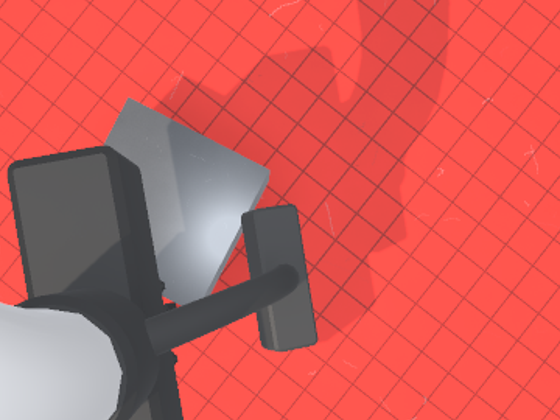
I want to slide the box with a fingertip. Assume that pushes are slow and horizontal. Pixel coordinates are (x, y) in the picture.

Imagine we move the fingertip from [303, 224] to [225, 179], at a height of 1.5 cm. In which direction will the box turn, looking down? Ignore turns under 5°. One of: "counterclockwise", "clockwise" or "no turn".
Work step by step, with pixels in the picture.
In the picture, it goes mostly left.
The center of mass is at [168, 208].
The push's line passes above the center of mass.
Pushing left, above the center of mass, turns it counterclockwise.
Answer: counterclockwise
